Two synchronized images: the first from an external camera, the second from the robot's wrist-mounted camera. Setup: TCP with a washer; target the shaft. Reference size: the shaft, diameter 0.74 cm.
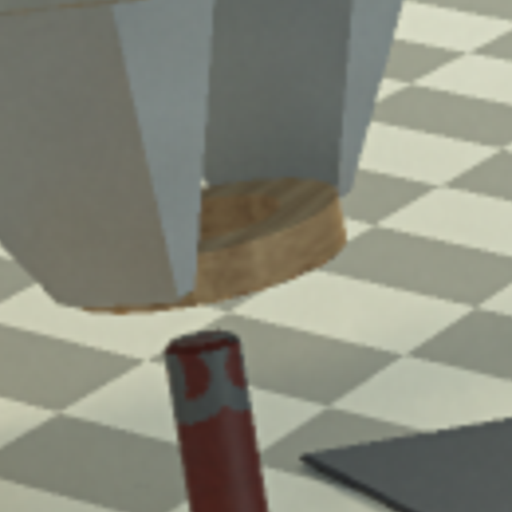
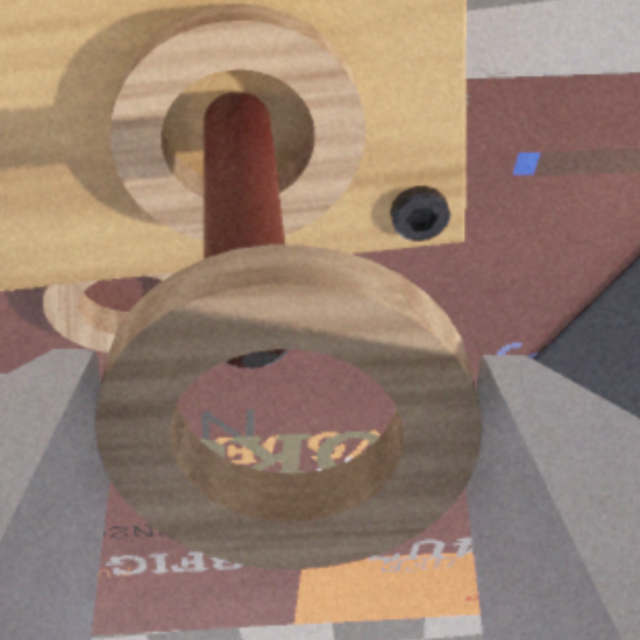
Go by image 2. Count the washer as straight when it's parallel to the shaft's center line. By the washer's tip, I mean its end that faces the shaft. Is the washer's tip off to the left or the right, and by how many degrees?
The right, 4°
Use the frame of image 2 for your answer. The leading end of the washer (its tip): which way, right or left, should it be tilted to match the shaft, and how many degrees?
Left, 4°
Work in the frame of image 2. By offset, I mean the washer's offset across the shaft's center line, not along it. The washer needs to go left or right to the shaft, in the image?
Left
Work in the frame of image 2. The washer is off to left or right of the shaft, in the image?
Right
